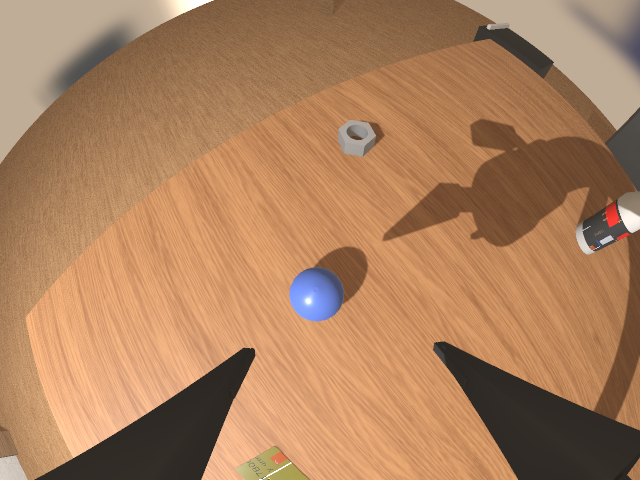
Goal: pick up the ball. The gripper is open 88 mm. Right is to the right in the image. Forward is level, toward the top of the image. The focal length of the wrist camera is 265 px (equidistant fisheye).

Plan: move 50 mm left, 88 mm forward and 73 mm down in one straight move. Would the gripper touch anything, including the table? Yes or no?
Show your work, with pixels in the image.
Path of the gripper's tip: [346, 353] to [276, 236]
Height above the table: 118 mm to 45 mm
Nothing is in the way.
Answer: No
